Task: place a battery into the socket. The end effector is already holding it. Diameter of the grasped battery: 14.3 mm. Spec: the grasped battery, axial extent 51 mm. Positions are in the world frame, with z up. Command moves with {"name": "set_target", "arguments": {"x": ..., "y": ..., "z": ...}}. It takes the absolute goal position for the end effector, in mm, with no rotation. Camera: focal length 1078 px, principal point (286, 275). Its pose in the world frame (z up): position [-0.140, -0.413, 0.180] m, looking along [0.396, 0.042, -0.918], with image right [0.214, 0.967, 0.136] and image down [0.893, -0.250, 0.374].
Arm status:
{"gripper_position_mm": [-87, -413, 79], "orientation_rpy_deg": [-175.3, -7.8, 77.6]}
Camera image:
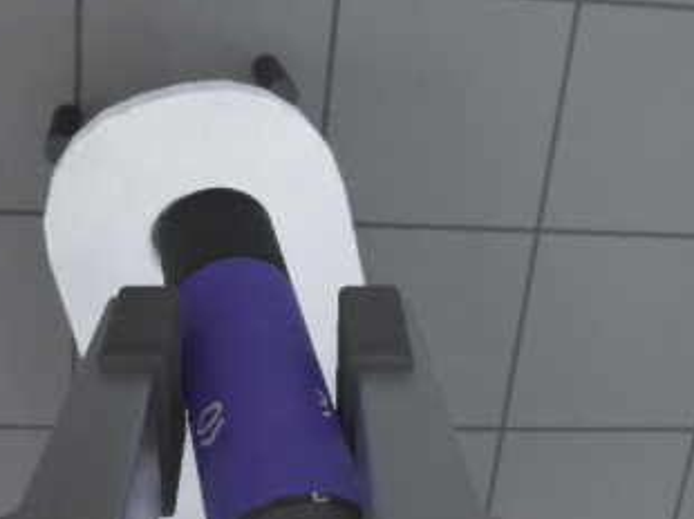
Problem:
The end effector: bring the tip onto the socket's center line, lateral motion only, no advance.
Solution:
{"name": "set_target", "arguments": {"x": -76, "y": -415, "z": 79}}
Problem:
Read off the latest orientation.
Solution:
[-175.3, -7.8, 77.6]
